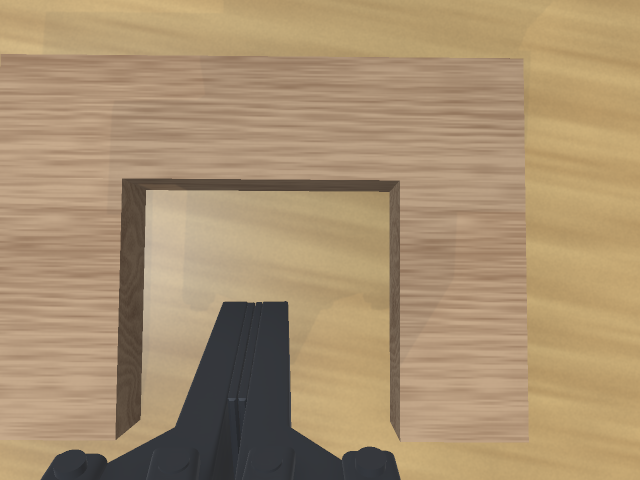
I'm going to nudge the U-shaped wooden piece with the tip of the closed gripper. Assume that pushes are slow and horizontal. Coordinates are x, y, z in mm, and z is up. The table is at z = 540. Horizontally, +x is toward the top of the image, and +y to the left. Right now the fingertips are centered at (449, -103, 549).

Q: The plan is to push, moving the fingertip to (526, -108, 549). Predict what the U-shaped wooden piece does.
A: It slides along with almost no turn.

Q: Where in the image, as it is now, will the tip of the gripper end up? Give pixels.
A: (282, 26)

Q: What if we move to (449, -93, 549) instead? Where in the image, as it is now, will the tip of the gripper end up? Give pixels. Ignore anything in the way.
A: (216, 344)
